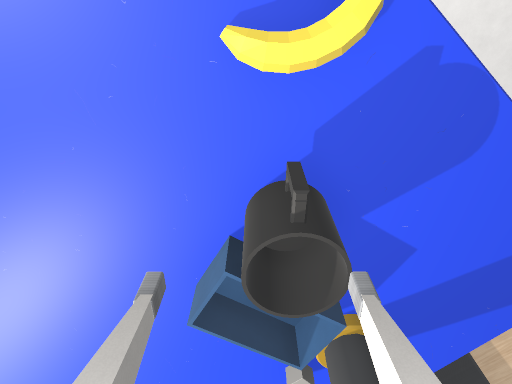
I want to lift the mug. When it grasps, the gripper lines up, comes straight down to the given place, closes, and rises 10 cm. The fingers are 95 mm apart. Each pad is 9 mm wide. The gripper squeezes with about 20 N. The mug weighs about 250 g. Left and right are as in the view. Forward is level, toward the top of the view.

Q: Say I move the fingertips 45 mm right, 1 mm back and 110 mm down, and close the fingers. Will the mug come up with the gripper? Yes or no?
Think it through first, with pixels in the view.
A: Open fingertips: (253, 187) and (368, 187)
Their height above the table: 48 mm
Way in: clear.
The fingers overlap it by 31 mm from their tips.
Width at the pads: 13 mm
Once gripped, the pads press on it head-on.
Weight: about 250 g
Center of mass: (290, 234), 55 mm horizontally from the middle of where it's gripped
The pads can hold that.
Answer: Yes

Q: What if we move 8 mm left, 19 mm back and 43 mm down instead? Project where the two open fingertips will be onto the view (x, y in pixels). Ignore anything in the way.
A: (174, 255) and (316, 255)

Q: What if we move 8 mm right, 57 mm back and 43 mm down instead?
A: (201, 298) and (333, 298)

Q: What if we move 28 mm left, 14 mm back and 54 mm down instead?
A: (147, 240) and (285, 241)

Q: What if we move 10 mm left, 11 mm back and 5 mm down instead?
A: (151, 288) and (325, 288)

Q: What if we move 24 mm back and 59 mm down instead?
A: (191, 247) and (323, 248)

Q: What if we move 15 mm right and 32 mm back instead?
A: (198, 322) and (367, 323)

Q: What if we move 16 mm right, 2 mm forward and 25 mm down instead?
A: (203, 247) and (366, 247)
